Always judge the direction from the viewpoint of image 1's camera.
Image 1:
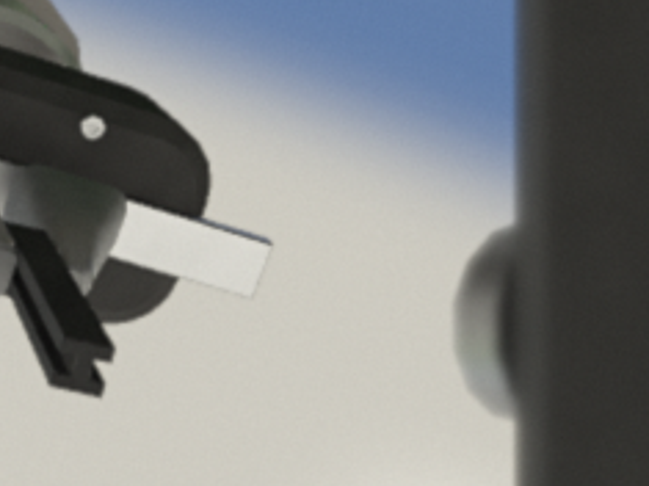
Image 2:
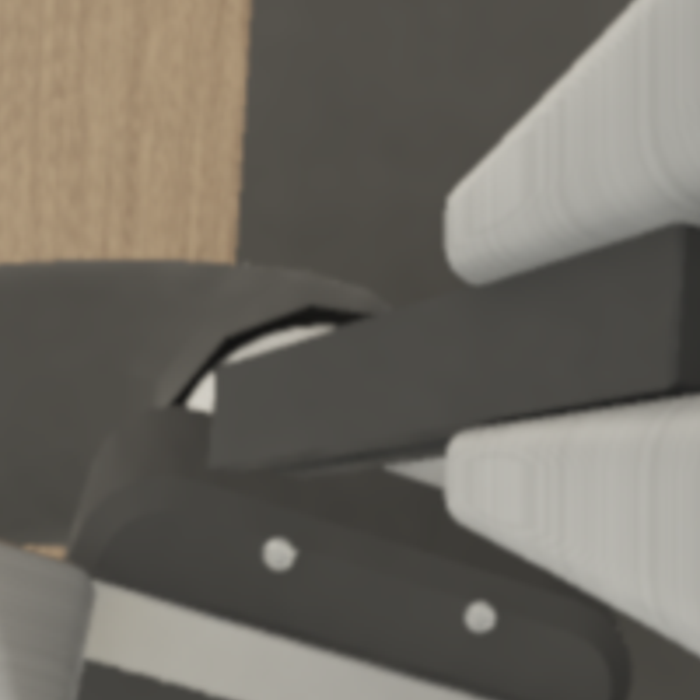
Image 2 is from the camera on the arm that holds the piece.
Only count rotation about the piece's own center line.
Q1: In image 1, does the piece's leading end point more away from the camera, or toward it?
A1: toward

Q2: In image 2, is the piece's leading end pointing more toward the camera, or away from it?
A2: away
